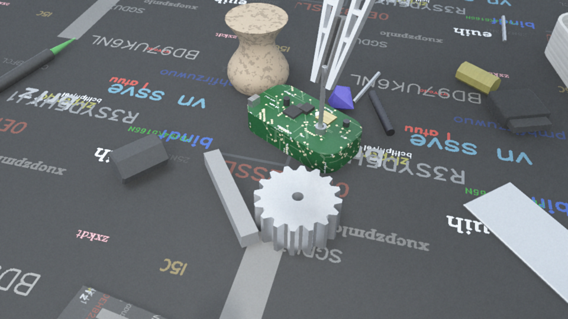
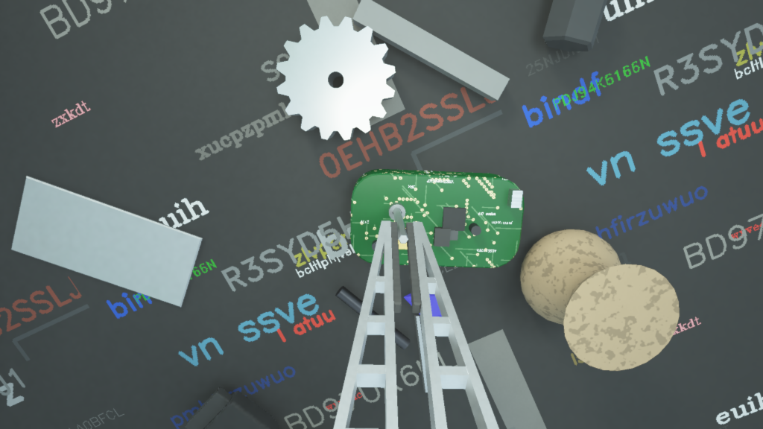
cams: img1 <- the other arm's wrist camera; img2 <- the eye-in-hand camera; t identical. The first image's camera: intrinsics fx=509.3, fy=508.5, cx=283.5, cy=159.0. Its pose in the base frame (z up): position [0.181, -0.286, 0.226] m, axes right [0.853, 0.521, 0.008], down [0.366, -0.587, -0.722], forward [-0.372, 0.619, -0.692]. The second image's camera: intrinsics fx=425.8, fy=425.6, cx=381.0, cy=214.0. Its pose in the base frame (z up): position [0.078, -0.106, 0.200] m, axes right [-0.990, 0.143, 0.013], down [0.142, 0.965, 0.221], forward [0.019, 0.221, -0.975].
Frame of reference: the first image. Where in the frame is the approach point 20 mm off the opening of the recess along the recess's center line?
[322, 100]
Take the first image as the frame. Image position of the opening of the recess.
[320, 125]
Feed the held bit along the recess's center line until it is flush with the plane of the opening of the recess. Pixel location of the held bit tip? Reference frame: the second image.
[396, 210]
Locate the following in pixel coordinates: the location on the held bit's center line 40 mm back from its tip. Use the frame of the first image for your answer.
[324, 72]
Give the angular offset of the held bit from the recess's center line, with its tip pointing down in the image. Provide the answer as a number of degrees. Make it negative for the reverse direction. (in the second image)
0
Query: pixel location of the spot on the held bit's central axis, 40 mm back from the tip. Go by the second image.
[402, 236]
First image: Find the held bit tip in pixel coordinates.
[320, 126]
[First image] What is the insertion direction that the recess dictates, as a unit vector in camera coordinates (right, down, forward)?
[-0.01, 0.72, 0.69]
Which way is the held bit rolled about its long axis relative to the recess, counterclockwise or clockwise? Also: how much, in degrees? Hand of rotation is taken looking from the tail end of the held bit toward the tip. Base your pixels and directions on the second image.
Can't tell exactly from this view: somewhere between 25° clockwise and 6° counterclockwise. A closer look or another angle would help.
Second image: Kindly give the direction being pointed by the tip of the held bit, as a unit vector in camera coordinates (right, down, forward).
[-0.01, -0.22, 0.98]
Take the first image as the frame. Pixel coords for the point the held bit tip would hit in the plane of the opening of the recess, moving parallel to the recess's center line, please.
[320, 126]
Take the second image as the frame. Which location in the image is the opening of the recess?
[397, 212]
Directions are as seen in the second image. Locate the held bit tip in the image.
[396, 210]
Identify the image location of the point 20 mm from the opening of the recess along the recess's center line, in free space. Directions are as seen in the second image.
[399, 224]
